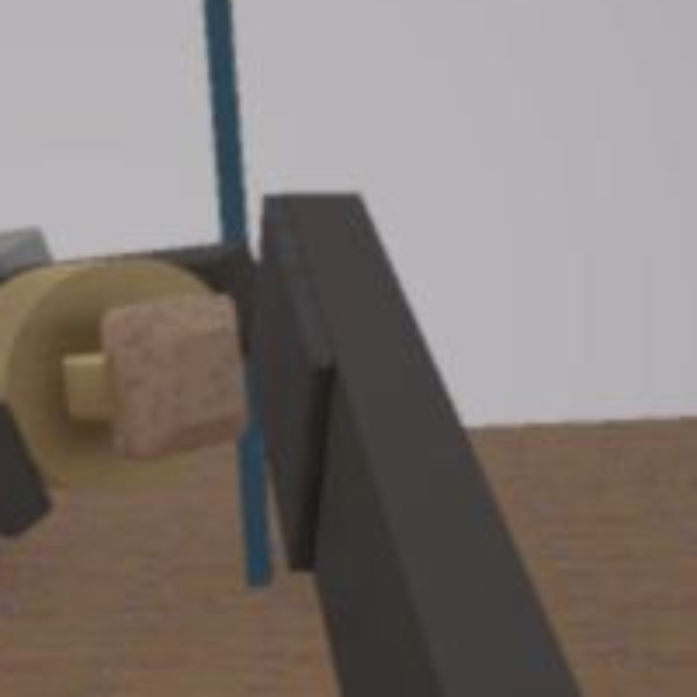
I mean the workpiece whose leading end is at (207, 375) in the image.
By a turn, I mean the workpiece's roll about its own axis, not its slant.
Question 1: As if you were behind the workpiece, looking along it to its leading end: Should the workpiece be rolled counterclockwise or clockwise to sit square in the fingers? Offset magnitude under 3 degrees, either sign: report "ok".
Clockwise

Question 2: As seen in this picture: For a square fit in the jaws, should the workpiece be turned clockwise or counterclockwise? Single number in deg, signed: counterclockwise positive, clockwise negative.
19

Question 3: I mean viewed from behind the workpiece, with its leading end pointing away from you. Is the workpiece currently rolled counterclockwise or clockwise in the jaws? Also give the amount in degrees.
Counterclockwise, 19 degrees
